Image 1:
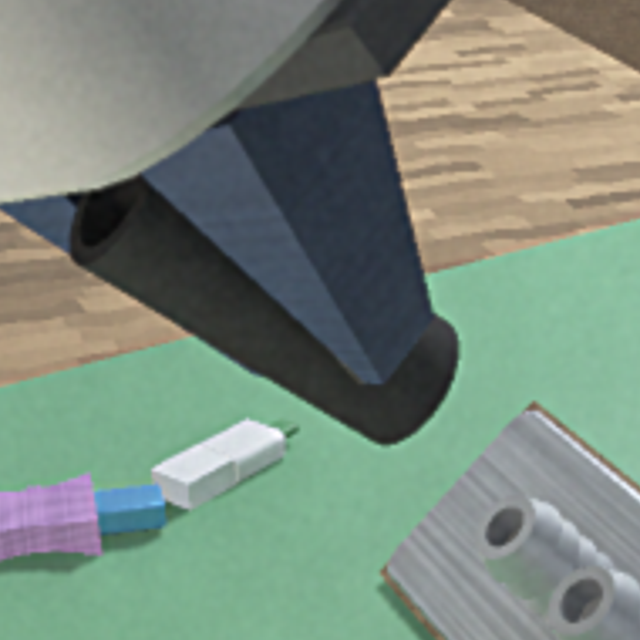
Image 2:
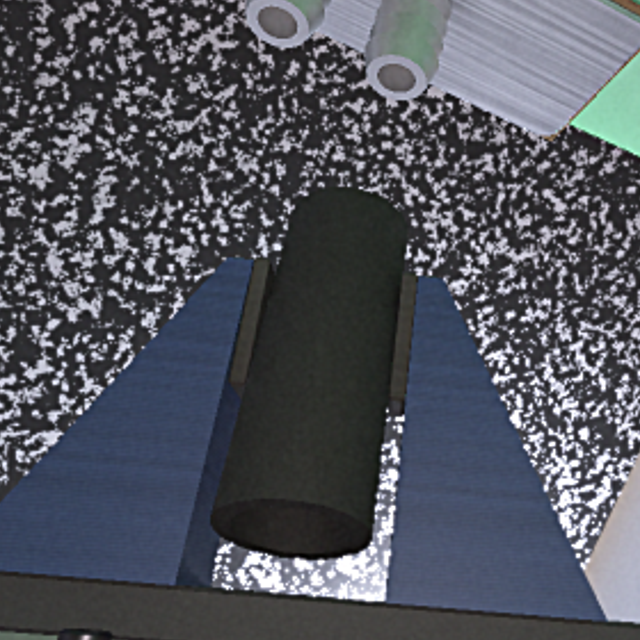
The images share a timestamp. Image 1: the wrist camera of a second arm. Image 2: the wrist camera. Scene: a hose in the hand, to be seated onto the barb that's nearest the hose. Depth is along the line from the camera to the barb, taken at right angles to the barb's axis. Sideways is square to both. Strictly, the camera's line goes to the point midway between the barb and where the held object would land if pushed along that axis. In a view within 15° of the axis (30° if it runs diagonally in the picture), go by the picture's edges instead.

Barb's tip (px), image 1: (504, 526)
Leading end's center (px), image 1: (410, 382)
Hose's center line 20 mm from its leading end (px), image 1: (301, 312)
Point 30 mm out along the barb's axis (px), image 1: (381, 418)
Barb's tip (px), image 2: (396, 78)
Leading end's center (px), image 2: (349, 227)
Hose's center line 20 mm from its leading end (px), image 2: (330, 327)
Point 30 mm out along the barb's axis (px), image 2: (360, 207)
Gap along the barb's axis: 29.9 mm
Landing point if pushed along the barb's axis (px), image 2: (385, 99)
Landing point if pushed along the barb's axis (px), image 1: (531, 494)
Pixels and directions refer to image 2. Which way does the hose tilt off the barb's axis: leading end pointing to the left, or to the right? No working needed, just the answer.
Left
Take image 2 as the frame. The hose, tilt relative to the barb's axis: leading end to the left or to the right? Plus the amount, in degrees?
4 deg left
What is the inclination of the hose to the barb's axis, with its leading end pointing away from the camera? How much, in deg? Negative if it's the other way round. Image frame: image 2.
8
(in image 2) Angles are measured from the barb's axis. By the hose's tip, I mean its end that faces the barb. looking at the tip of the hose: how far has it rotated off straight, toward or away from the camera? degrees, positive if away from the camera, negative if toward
+8°
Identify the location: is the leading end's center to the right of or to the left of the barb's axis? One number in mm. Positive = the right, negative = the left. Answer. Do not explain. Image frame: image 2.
-0.9
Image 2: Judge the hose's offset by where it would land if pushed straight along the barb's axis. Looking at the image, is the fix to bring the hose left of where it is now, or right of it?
The fix is to bring it right.
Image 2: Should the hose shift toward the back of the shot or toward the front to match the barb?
Toward the front
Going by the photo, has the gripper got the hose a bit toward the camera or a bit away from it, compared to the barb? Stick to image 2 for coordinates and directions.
A bit away from the camera, 6.2 mm.
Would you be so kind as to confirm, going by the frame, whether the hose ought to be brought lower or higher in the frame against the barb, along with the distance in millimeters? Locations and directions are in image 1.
Lower, 6.3 mm
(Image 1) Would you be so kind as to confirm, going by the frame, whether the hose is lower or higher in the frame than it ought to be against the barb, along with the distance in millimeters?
Higher, 6.3 mm
